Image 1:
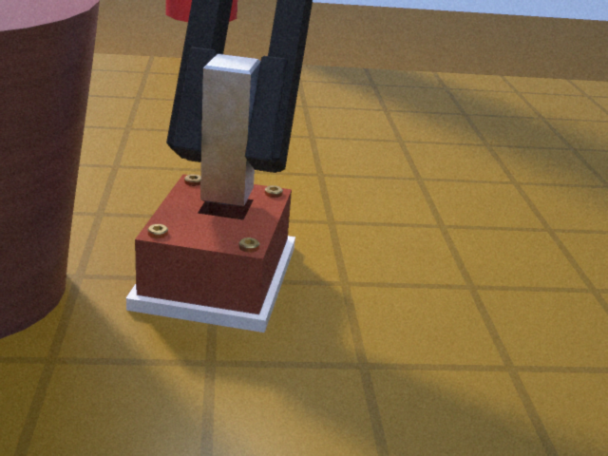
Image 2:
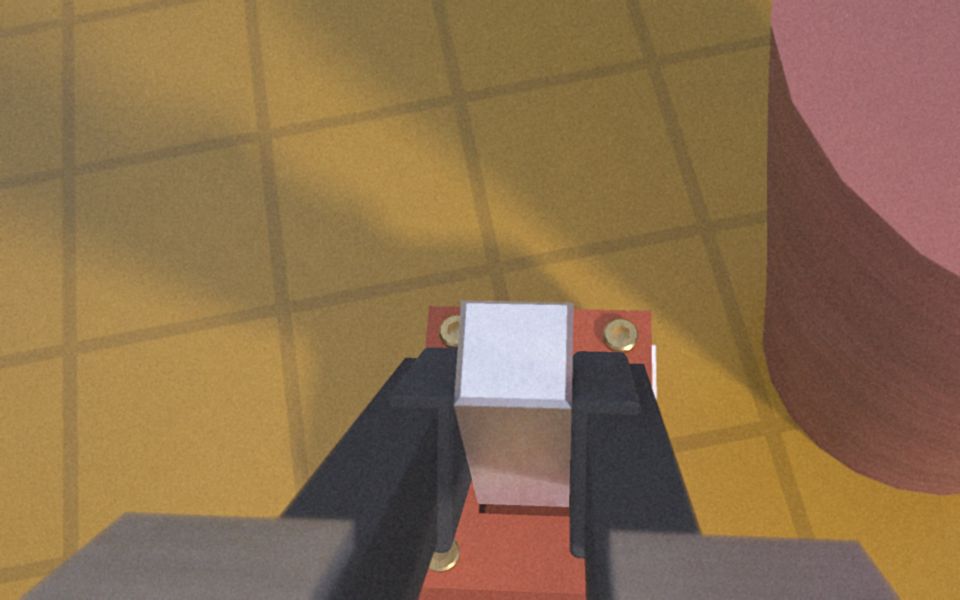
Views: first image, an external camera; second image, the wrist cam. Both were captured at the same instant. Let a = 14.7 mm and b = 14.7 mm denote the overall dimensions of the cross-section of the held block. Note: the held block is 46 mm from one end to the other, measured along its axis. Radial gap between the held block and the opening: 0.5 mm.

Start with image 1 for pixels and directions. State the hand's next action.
It's lined up and straight, so push it straight in.
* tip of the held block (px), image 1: [227, 195]
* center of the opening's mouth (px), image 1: [226, 206]
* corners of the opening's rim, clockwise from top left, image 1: [209, 193], [253, 199], [243, 220], [197, 213]
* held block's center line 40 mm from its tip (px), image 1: [232, 80]
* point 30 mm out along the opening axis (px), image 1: [229, 122]
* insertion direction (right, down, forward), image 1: [-0.08, 0.88, 0.47]
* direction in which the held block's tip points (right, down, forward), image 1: [-0.08, 0.88, 0.47]
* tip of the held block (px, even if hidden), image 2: [525, 463]
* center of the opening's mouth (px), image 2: [527, 469]
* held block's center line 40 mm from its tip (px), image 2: [516, 368]
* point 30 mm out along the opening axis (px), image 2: [522, 405]
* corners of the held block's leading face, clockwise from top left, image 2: [487, 424], [565, 427], [563, 503], [483, 500]
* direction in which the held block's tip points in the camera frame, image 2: [0.07, 0.45, 0.89]
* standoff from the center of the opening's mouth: 3.9 mm
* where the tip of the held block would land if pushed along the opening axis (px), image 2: [525, 470]
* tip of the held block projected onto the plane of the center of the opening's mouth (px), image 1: [227, 206]
